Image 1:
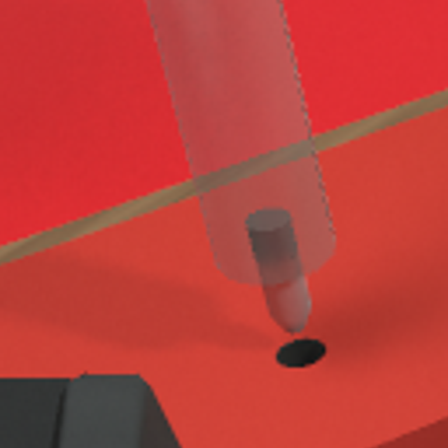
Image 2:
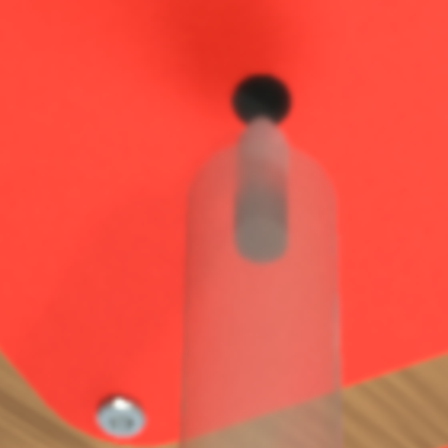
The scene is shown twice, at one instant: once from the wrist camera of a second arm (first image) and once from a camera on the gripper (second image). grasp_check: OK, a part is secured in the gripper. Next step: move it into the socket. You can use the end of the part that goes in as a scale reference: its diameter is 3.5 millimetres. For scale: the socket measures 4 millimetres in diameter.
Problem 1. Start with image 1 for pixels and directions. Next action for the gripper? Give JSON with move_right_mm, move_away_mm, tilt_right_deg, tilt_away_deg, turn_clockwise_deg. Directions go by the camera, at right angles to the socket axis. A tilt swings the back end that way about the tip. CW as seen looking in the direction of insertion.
{"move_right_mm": 0.0, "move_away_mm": 0.0, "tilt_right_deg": 0, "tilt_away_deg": 0, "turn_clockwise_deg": 0}
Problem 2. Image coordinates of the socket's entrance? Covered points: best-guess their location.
[301, 353]
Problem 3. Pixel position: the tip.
[294, 327]
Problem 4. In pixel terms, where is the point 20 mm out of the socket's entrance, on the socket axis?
[248, 139]
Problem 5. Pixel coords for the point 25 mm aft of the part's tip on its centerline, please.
[226, 51]
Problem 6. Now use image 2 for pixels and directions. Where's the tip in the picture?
[261, 128]
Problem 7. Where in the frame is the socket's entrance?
[261, 102]
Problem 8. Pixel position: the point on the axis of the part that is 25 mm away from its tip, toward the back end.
[260, 422]
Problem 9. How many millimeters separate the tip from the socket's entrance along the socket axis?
2.5 mm
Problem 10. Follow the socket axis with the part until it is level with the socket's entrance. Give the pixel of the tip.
[261, 102]
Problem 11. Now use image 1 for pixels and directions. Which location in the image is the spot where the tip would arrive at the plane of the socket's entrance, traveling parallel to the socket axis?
[301, 353]
